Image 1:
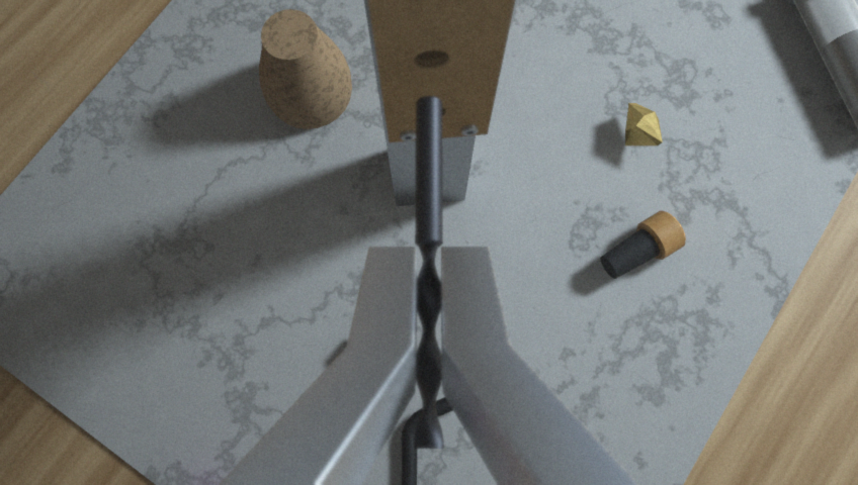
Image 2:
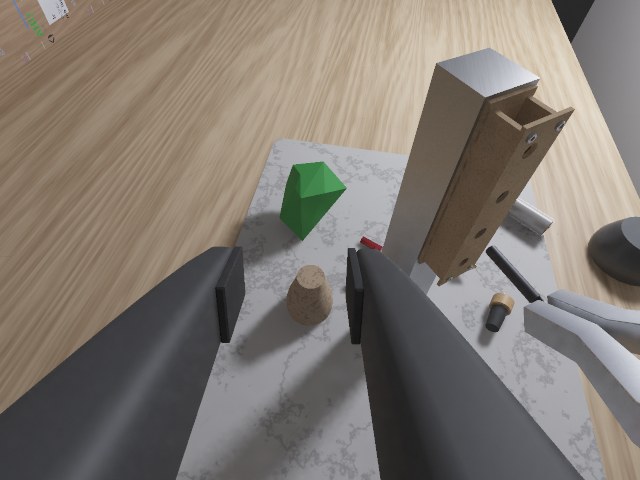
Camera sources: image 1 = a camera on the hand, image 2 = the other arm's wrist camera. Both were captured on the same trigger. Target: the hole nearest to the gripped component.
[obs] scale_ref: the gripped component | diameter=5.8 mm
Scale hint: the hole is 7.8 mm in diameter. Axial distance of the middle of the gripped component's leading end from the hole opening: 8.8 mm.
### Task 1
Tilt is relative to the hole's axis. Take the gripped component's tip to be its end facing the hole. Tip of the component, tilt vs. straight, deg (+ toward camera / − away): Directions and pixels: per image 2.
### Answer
-4°
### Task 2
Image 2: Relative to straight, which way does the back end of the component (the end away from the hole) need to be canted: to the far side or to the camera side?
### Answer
Far side
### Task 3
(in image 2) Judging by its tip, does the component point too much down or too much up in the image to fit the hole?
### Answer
up
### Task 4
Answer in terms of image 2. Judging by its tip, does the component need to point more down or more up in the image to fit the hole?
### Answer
down
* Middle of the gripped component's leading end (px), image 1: (428, 100)
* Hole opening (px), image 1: (431, 59)
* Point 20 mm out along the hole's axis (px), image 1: (440, 144)
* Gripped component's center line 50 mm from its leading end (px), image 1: (428, 328)
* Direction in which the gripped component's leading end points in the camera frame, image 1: [0.00, -0.97, 0.25]
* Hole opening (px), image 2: (480, 233)
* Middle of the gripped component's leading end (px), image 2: (489, 248)
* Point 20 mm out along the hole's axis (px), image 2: (509, 261)
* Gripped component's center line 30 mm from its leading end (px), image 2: (531, 295)
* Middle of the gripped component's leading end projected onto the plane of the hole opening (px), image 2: (477, 236)
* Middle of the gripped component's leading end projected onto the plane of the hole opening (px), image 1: (425, 64)
